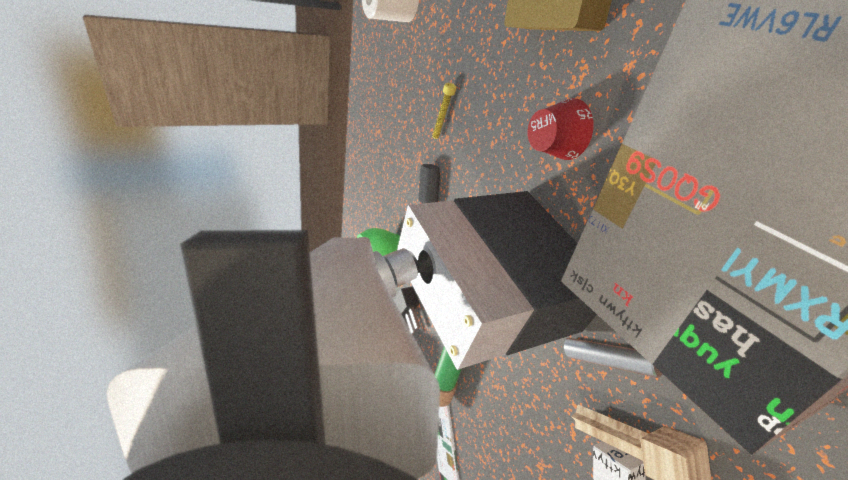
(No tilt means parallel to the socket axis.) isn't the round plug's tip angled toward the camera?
yes

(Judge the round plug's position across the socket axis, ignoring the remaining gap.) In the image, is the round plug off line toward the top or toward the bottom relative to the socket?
Toward the top

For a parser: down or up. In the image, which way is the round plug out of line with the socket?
up

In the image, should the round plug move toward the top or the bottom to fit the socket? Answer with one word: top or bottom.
bottom

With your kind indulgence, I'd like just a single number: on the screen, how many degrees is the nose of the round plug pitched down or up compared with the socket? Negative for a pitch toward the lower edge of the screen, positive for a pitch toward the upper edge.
+12.4°

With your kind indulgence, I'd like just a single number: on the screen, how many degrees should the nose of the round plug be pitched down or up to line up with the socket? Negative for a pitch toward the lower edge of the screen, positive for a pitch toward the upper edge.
-12.4°

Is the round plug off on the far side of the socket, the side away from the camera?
Yes
